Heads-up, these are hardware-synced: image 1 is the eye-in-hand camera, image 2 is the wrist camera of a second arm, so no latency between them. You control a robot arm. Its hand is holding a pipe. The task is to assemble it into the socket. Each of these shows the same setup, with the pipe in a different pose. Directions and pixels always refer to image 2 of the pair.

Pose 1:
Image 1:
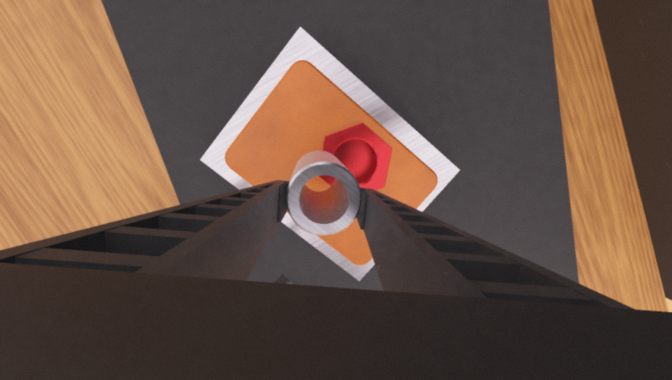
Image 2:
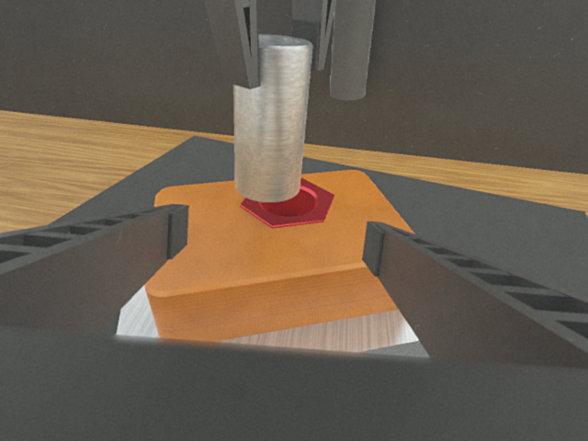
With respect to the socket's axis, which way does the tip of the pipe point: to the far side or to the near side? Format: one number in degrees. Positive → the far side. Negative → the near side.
-2

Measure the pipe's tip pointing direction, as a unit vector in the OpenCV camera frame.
[-0.07, 0.84, 0.54]

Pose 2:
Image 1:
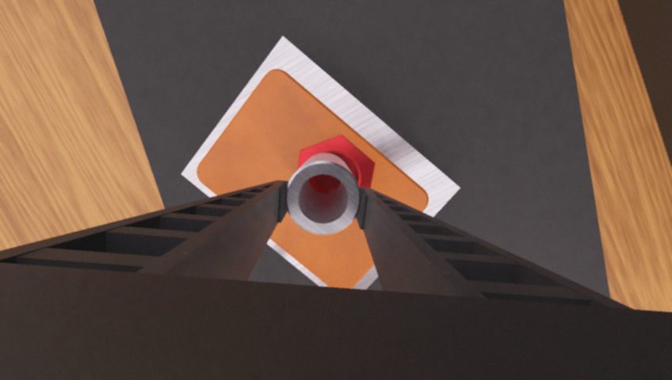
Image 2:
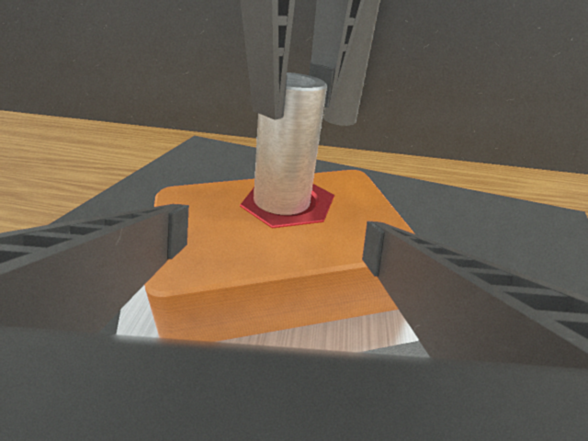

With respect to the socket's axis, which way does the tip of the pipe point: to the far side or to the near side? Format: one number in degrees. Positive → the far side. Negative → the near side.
-2

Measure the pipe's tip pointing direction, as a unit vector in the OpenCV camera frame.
[-0.10, 0.84, 0.54]

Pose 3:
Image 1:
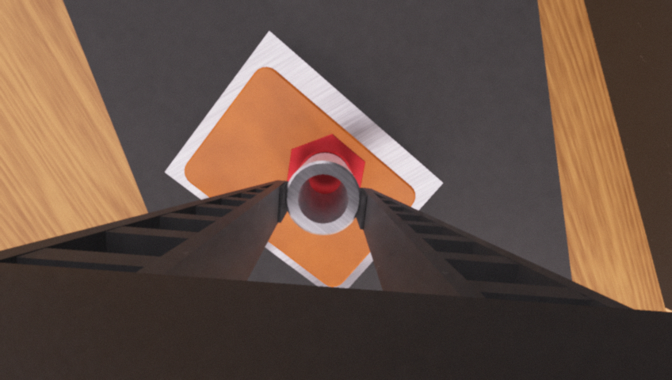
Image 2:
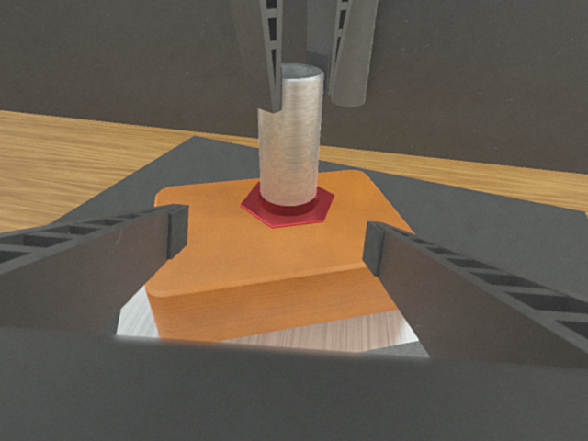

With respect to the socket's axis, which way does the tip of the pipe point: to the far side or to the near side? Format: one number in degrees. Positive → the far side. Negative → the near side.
0

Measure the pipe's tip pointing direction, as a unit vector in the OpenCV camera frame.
[-0.02, 0.82, 0.58]

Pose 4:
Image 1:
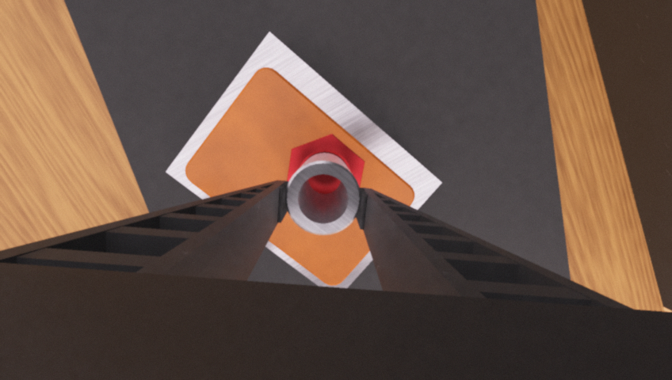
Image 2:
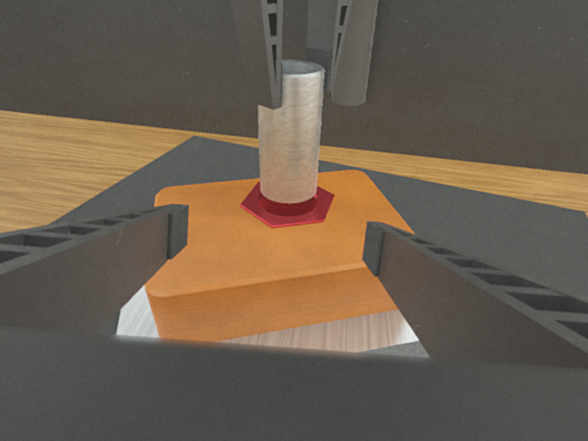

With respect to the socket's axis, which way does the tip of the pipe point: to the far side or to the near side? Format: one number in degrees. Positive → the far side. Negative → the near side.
0

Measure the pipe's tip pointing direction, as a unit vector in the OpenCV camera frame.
[-0.02, 0.82, 0.57]

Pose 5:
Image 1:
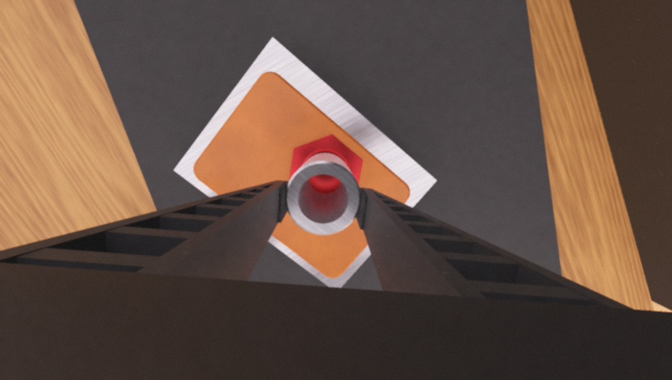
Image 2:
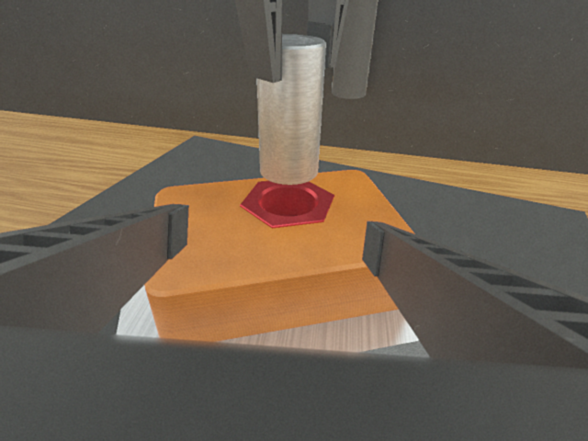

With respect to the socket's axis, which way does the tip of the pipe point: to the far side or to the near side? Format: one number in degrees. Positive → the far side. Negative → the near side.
0

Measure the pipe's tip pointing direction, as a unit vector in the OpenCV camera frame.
[-0.02, 0.82, 0.58]
